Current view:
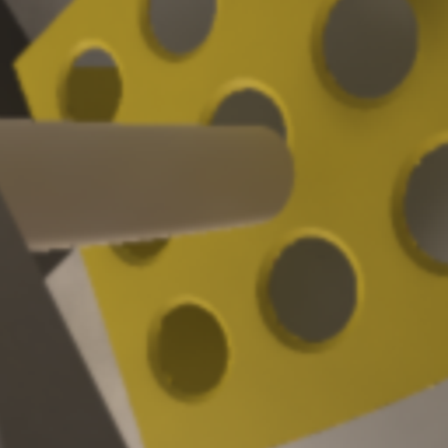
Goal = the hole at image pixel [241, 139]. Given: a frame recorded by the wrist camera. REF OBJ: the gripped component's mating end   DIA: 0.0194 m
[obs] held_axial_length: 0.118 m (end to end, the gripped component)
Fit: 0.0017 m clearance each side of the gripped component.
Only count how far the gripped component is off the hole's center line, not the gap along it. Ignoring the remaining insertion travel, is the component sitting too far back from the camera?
No.
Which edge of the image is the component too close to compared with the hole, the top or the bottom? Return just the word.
bottom
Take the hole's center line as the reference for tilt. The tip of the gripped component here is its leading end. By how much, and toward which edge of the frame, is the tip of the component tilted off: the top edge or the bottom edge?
2.3° toward the bottom edge
